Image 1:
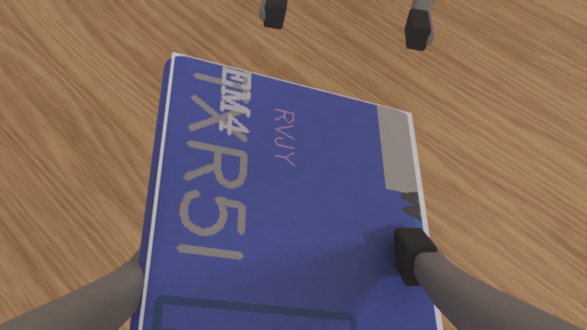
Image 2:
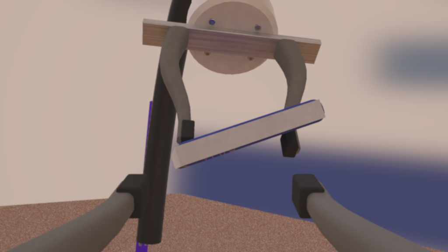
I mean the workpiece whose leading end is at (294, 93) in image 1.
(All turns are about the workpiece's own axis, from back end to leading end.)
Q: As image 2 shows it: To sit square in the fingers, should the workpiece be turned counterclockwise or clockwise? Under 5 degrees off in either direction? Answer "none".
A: clockwise
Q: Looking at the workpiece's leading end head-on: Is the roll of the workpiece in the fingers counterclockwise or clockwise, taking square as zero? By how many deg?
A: counterclockwise, 23 degrees
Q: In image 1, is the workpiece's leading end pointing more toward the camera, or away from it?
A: away
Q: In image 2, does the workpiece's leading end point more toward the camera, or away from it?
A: toward
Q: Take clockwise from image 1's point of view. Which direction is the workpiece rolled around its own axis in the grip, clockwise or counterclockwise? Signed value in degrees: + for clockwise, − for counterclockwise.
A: 23
